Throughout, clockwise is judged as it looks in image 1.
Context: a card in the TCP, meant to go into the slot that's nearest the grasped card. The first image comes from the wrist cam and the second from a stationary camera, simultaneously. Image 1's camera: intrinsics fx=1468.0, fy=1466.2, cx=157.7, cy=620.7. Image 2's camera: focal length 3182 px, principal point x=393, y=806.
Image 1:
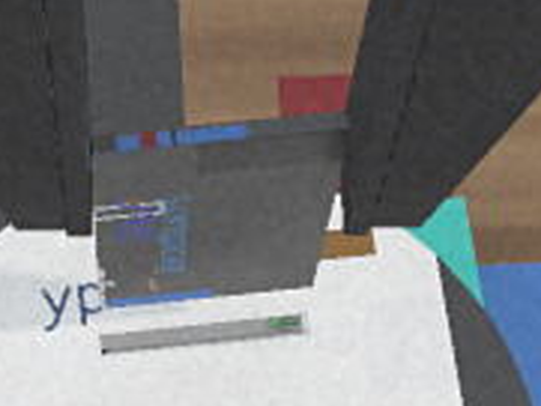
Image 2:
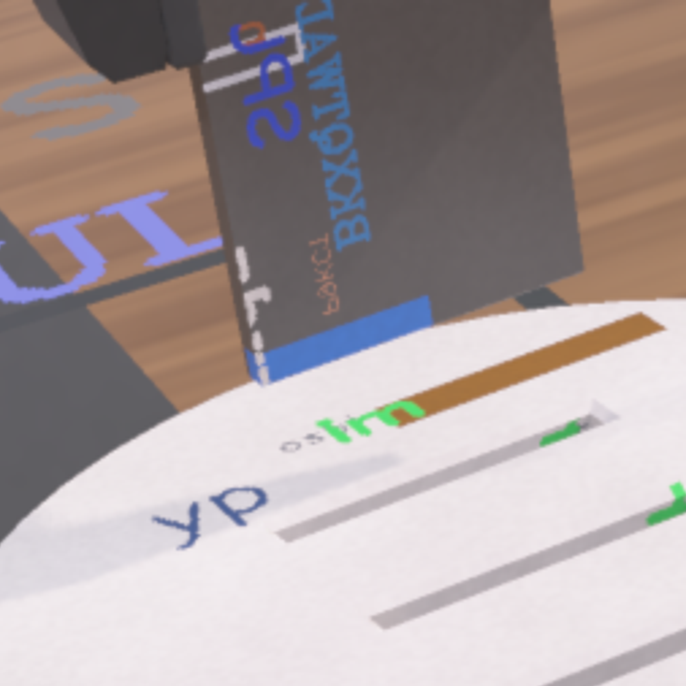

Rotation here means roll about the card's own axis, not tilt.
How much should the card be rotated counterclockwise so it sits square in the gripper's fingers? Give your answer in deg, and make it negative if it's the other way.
-6.0
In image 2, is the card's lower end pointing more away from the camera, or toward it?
away
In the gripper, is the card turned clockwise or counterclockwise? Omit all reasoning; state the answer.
counterclockwise
